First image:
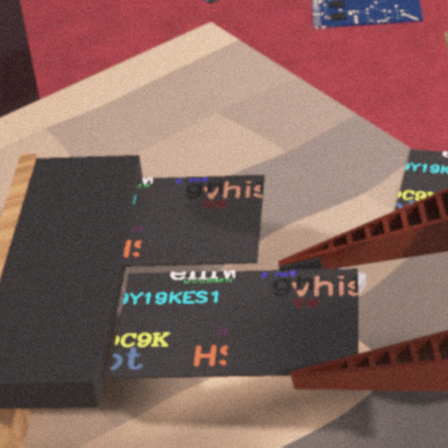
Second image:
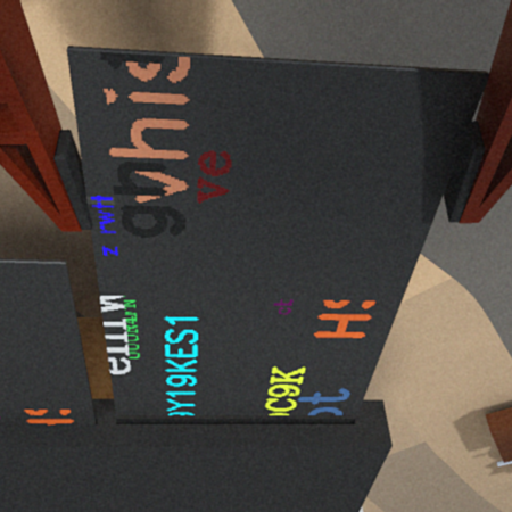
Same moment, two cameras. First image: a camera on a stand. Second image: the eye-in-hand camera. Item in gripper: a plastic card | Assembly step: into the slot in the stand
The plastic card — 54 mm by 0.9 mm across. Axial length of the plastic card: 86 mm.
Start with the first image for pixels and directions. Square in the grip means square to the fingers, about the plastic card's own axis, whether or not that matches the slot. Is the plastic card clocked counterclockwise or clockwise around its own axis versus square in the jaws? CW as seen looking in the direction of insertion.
counterclockwise
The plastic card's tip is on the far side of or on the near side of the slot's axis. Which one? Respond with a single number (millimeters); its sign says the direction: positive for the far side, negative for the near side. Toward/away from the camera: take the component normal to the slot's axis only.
0
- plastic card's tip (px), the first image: [119, 323]
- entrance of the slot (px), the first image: [110, 324]
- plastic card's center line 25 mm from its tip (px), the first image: [188, 322]
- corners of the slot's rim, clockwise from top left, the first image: [119, 273], [120, 276], [99, 378], [99, 375]
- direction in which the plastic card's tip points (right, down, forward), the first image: [-1.00, 0.03, 0.07]
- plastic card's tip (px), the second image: [238, 414]
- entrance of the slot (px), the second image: [238, 421]
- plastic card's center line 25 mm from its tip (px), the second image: [247, 347]
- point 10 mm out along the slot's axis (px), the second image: [241, 398]
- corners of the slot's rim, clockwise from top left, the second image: [120, 418], [351, 418], [352, 424], [119, 424]
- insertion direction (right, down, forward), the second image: [-0.10, 0.64, 0.76]
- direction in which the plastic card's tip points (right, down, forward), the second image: [-0.10, 0.64, 0.76]
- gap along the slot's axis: 3 mm
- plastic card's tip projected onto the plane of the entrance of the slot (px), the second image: [237, 421]
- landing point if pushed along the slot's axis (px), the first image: [110, 324]
